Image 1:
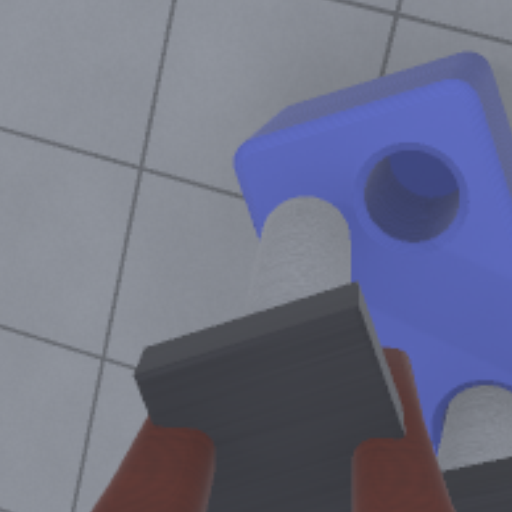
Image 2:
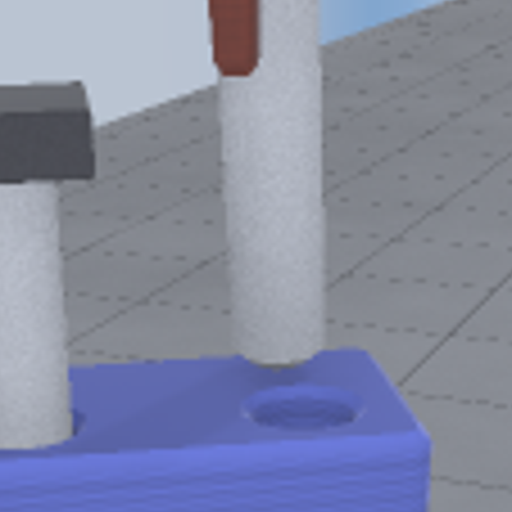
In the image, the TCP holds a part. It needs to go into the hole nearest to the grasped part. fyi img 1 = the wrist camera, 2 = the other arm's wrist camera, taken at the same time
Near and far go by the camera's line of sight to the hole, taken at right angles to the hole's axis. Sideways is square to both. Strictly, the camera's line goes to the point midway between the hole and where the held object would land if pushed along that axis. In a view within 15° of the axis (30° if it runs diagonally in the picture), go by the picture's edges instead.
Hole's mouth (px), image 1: (410, 199)
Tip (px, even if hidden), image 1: (306, 235)
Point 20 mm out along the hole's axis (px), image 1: (390, 238)
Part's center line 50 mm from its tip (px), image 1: (292, 370)
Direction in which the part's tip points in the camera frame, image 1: [0.06, -0.22, 0.97]
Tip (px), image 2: (279, 354)
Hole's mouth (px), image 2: (303, 406)
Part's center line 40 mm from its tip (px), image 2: (269, 69)
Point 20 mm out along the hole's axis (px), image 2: (304, 256)
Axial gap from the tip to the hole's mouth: 2.0 mm
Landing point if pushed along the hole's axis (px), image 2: (279, 367)
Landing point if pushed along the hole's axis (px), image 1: (308, 231)
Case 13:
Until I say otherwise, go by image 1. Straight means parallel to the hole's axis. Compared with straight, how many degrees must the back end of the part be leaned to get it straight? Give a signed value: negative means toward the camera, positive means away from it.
+5°
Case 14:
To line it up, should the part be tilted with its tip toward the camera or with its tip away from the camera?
Tilt it 5° with its tip toward the camera.
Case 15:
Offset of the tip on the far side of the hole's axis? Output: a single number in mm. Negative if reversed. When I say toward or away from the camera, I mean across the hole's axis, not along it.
12.1
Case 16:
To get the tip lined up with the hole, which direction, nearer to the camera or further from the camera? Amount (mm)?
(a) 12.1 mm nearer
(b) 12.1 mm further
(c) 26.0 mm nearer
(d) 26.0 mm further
a
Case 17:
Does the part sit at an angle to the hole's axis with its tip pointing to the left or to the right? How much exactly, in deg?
Left, 9°
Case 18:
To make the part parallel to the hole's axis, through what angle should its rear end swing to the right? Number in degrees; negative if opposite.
-9
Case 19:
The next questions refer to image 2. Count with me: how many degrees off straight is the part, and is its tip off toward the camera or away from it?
10 degrees, away from the camera.
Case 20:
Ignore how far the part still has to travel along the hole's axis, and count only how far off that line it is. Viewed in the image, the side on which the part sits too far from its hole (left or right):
Left
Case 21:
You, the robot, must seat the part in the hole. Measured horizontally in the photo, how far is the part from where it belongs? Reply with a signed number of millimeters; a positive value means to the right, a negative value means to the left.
-3.2 mm
